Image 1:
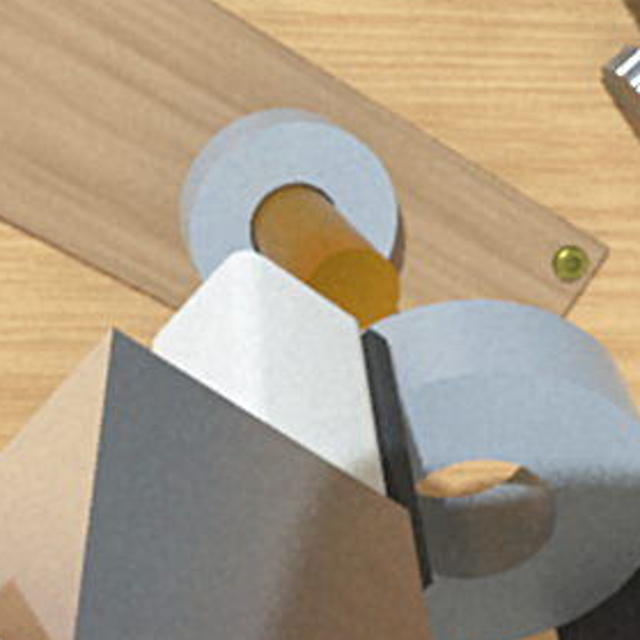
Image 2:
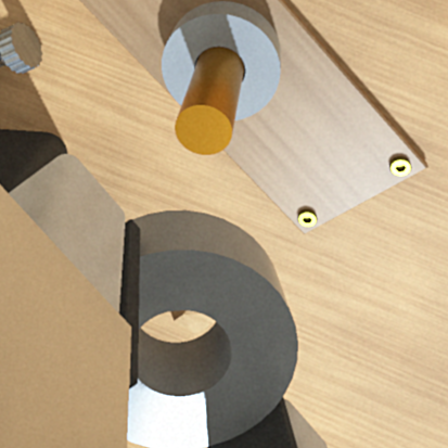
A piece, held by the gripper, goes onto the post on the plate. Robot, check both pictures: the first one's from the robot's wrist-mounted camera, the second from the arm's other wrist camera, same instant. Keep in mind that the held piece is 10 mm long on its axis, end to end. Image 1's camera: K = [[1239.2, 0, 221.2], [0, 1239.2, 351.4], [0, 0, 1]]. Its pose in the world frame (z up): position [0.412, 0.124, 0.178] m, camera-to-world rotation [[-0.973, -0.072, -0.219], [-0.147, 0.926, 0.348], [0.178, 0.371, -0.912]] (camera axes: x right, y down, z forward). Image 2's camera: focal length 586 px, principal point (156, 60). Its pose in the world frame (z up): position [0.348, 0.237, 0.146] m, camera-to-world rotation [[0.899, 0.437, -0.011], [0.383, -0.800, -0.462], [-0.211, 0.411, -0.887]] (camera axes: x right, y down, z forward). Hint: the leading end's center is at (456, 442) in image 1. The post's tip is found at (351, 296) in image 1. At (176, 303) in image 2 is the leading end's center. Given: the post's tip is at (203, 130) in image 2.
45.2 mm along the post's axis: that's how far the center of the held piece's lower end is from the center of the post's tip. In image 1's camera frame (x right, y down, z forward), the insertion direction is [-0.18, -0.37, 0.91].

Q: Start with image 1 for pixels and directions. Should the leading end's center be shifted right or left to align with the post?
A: Right

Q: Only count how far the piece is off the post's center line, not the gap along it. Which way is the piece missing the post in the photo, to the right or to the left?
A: It's missing it to the left.

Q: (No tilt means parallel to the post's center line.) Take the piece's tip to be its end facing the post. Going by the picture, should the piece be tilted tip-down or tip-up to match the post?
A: tip-down

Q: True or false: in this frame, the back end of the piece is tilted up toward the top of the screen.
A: False

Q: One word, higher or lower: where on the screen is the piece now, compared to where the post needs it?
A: higher

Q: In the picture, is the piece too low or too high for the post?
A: It's too high in the picture.

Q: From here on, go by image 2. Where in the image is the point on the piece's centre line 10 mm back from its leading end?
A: (180, 352)

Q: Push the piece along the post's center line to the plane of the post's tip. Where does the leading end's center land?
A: (214, 142)

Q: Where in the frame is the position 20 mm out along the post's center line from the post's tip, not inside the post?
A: (188, 185)

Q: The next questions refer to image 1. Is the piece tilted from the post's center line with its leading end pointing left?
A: No

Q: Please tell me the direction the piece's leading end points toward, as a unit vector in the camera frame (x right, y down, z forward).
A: [0.00, -0.58, 0.81]

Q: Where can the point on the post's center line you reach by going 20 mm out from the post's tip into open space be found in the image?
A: (401, 356)

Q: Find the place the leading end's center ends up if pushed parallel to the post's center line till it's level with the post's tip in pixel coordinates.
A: (328, 283)

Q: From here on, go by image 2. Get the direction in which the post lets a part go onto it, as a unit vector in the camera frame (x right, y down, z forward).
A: [0.21, -0.41, 0.89]

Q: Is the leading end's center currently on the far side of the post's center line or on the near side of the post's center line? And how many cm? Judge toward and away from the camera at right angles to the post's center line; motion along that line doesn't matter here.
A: Far side, 0.22 cm
